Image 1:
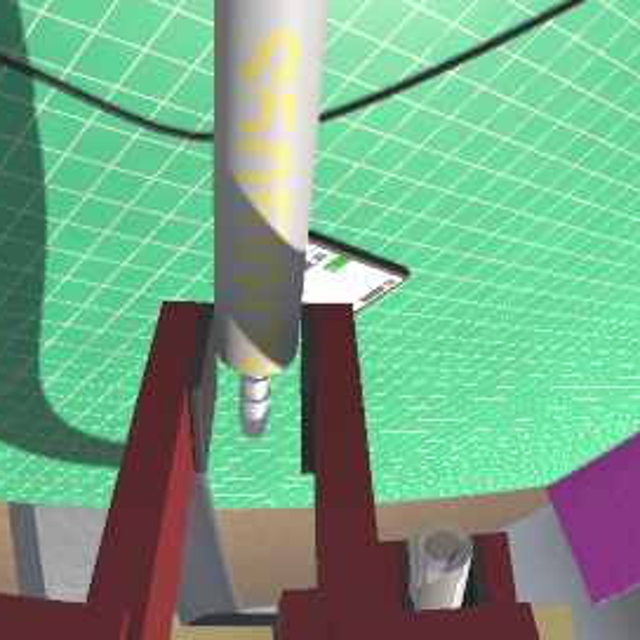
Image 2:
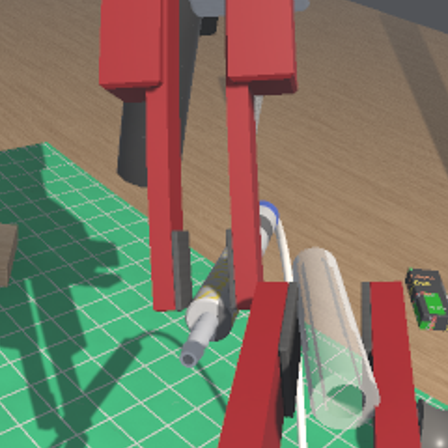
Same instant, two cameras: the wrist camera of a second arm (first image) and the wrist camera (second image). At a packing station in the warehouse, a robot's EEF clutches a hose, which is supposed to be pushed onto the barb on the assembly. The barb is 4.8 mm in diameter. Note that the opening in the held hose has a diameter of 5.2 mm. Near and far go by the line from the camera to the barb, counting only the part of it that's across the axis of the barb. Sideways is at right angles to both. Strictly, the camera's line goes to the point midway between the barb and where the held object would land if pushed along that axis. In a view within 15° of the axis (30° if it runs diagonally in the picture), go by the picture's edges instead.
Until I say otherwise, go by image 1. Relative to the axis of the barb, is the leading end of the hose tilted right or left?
left

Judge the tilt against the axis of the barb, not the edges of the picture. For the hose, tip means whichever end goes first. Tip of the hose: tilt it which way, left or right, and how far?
7° to the right

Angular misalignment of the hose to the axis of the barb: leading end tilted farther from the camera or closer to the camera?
closer

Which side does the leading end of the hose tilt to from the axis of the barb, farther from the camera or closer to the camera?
closer

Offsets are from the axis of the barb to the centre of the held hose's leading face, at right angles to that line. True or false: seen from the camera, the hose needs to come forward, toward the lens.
False

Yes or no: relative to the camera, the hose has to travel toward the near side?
No
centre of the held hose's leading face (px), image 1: (443, 546)
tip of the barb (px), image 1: (253, 428)
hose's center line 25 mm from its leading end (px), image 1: (434, 604)
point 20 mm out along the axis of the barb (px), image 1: (250, 490)
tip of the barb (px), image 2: (188, 359)
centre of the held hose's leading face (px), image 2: (314, 268)
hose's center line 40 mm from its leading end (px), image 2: (336, 365)
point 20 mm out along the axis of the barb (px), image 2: (163, 407)
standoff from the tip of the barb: 1.2 mm
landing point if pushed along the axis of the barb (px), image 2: (315, 266)
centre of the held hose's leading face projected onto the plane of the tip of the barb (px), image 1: (444, 542)

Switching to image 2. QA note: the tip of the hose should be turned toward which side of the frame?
Right

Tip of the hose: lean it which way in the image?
Right
